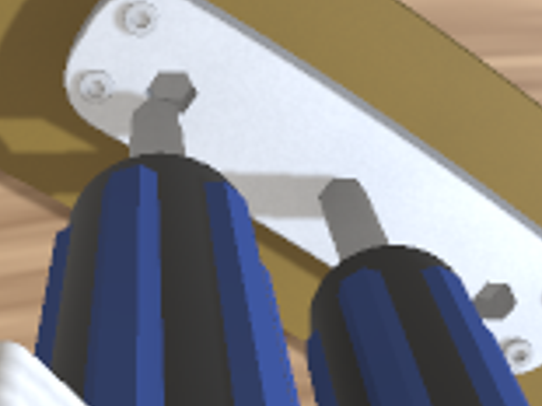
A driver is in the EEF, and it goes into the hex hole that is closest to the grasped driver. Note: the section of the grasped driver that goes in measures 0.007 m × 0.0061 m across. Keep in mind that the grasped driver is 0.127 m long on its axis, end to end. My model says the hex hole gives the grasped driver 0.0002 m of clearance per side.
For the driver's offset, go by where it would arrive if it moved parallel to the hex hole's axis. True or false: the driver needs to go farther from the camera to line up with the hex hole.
False
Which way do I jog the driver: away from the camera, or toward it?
toward
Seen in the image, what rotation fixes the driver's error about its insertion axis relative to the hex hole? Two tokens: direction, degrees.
anticlockwise 17.1
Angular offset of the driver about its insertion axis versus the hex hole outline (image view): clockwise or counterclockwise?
clockwise
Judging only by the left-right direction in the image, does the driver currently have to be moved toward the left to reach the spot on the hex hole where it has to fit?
No
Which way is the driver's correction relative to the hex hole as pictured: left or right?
Right
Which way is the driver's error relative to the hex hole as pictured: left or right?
Left
